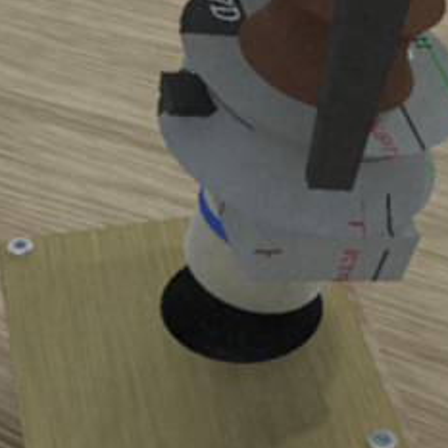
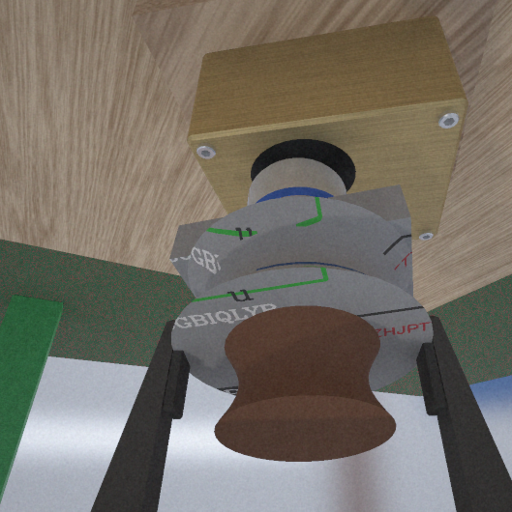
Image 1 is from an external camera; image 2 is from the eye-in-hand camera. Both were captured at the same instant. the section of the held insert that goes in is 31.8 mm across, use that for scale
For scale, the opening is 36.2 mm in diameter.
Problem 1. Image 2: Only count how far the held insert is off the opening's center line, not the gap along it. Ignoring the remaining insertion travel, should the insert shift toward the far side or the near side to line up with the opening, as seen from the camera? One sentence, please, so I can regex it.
It should shift toward the far side.
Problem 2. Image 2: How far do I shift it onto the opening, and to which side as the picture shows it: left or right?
2.1 mm to the right
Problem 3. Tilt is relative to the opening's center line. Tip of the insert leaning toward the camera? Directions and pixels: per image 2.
No
